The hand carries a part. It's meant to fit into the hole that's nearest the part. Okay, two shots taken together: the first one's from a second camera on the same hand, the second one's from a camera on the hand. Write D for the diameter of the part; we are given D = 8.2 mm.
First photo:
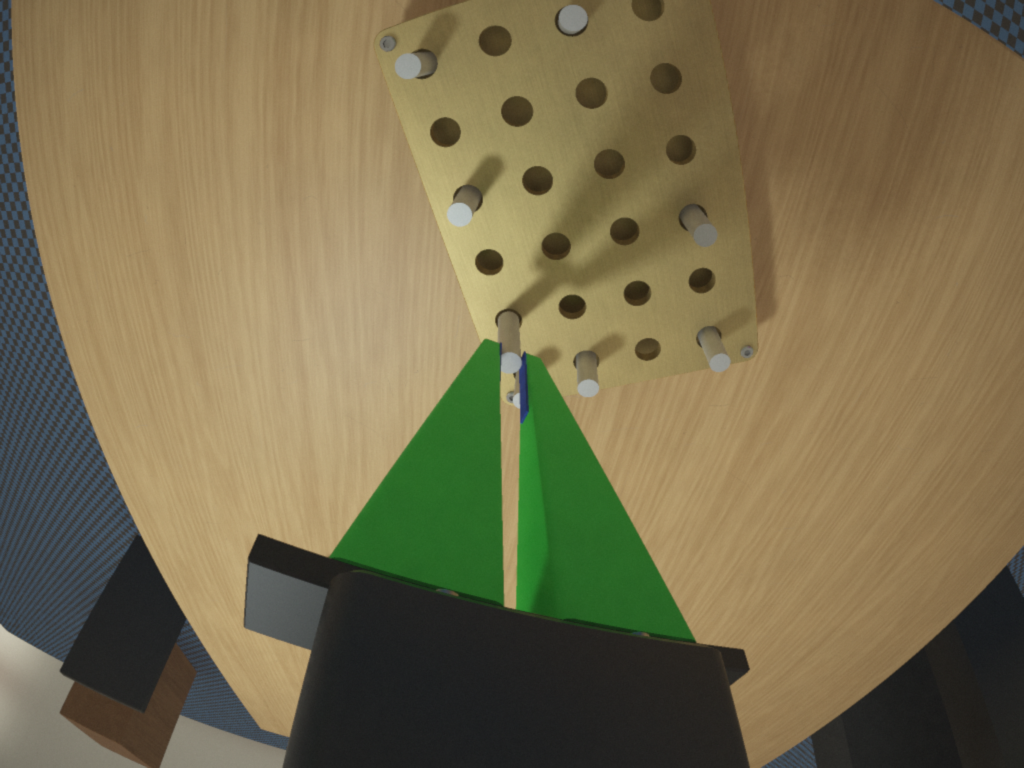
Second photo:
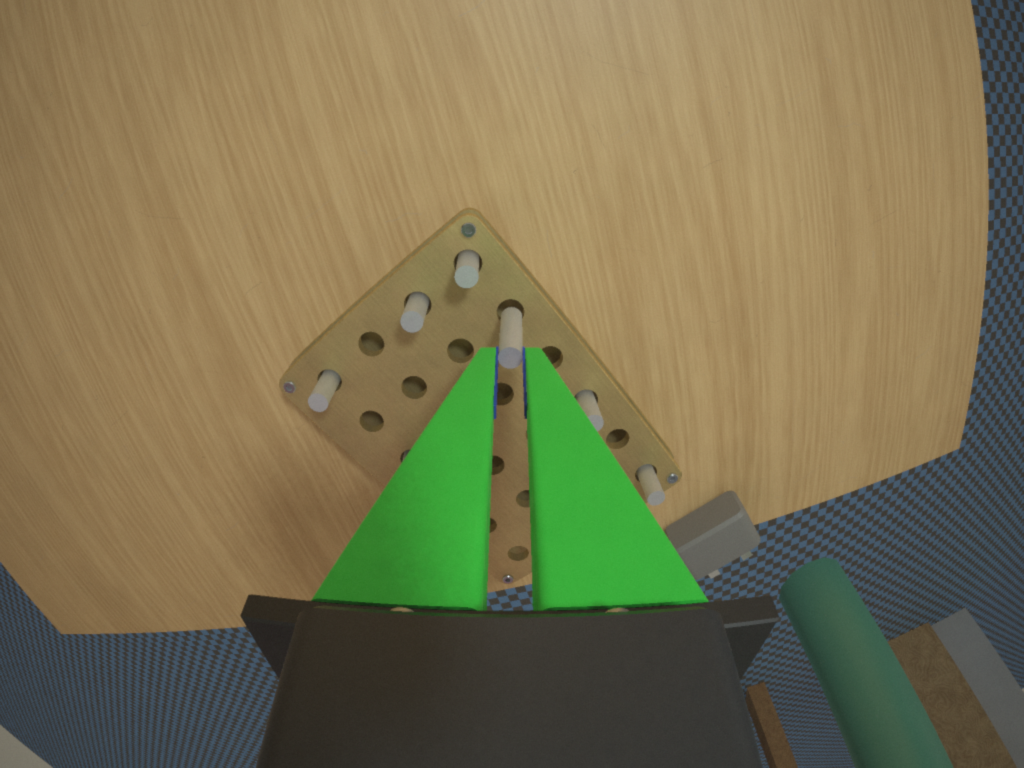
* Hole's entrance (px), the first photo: (508, 320)
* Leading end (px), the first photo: (508, 321)
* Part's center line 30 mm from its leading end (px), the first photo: (509, 359)
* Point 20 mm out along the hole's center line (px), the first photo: (504, 347)
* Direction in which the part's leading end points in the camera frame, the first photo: [-0.01, -0.53, 0.85]
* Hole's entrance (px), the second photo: (510, 312)
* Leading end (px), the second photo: (511, 316)
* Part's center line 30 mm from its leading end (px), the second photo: (510, 354)
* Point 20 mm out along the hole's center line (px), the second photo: (513, 331)
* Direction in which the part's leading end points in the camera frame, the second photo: [0.02, -0.53, 0.85]
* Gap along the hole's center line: 0.0023 m
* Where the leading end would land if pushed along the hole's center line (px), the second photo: (511, 314)
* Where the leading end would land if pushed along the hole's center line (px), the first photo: (508, 318)

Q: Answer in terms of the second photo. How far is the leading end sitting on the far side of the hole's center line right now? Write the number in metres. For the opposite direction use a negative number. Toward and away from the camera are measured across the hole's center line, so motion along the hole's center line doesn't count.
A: 0.0011

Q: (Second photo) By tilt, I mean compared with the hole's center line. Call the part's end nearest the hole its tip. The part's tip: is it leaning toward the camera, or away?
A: toward

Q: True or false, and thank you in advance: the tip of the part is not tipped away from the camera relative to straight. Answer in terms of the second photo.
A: True

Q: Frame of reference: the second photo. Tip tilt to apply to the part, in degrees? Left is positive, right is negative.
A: +4.1°

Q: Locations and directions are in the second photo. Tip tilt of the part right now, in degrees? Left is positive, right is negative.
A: -4.1°
